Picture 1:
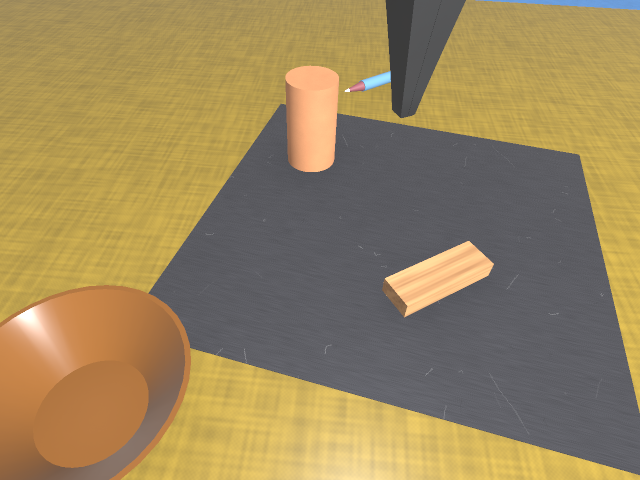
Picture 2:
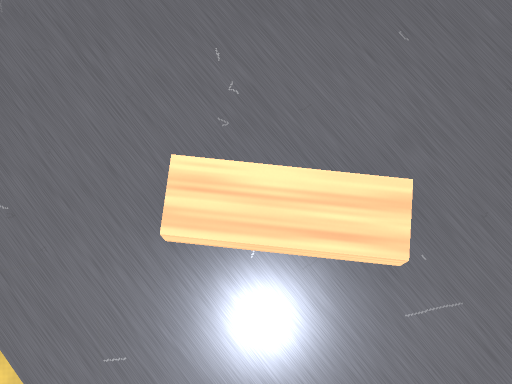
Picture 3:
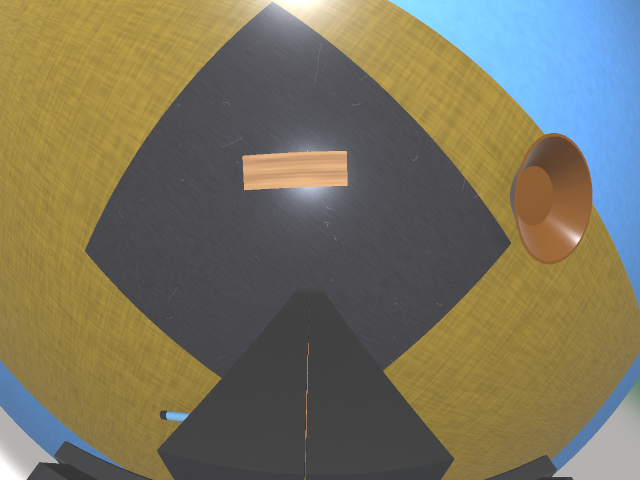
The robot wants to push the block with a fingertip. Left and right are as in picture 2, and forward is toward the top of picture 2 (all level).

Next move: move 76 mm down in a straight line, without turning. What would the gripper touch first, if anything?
Nothing
